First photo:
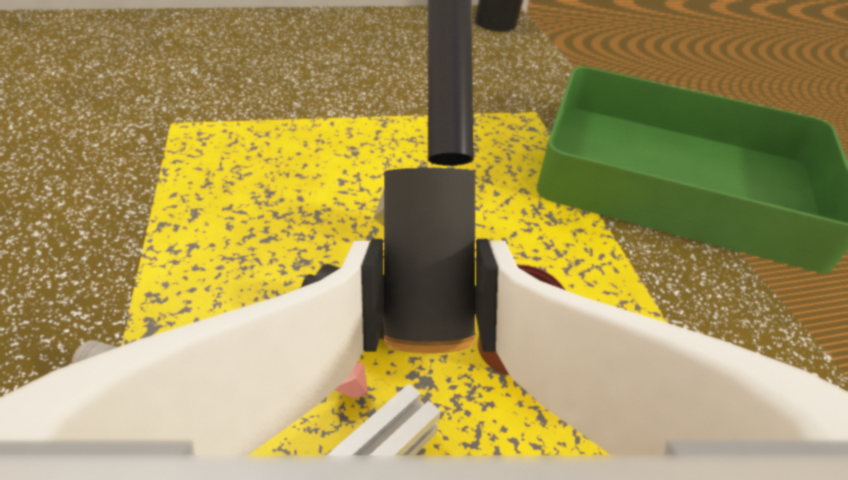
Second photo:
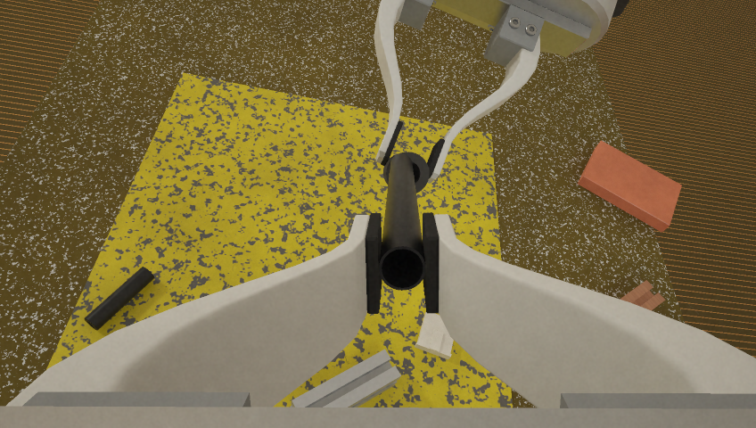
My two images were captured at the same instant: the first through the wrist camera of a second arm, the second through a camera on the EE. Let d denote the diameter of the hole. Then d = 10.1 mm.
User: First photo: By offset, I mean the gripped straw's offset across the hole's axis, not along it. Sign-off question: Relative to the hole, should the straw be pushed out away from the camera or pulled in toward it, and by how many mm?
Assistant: Out away from the camera, 2.2 mm
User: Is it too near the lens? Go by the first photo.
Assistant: Yes
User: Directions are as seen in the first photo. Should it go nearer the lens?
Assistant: No
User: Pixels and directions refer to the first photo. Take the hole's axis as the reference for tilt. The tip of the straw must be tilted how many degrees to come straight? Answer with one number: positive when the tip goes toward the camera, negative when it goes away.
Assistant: -11°
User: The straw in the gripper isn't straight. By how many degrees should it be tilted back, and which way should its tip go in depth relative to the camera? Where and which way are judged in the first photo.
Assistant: 11°, tip away from the camera
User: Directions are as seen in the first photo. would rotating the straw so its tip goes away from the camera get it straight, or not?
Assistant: yes
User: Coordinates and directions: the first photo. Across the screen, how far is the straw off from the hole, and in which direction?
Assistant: 4.0 mm to the right
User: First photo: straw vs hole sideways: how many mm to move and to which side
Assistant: 4.0 mm, left
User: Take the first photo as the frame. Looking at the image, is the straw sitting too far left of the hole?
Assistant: No
